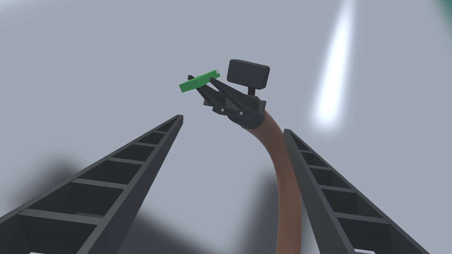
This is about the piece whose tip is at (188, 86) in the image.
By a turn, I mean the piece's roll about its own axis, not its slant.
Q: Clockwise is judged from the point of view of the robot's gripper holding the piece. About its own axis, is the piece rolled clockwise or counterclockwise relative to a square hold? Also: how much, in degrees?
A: Clockwise, 21 degrees
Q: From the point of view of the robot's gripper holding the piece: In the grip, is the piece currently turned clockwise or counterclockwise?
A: Clockwise
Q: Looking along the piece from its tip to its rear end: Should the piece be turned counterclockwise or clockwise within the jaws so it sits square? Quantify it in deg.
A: Clockwise, 21 degrees
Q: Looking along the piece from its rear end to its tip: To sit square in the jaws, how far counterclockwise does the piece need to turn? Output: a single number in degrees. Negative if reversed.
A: 21
